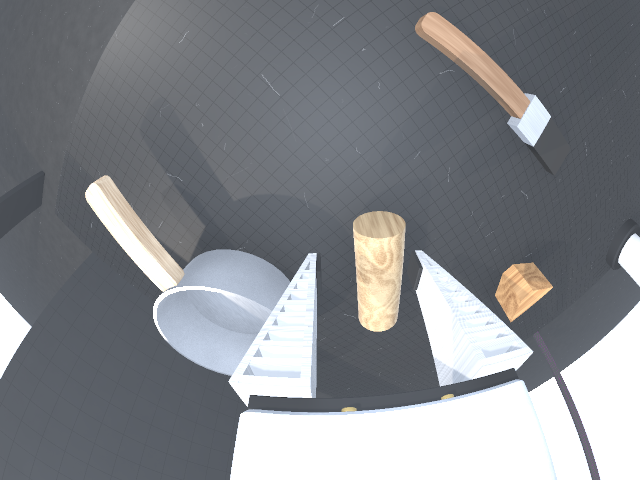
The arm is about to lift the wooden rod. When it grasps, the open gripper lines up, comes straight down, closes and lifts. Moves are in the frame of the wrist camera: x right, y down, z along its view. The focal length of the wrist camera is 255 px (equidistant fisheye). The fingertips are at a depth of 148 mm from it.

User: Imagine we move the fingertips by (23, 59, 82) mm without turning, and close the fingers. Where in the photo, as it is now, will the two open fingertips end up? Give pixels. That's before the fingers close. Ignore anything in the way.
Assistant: (344, 318) and (399, 315)

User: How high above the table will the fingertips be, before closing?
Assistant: 21 mm

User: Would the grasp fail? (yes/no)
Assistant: no
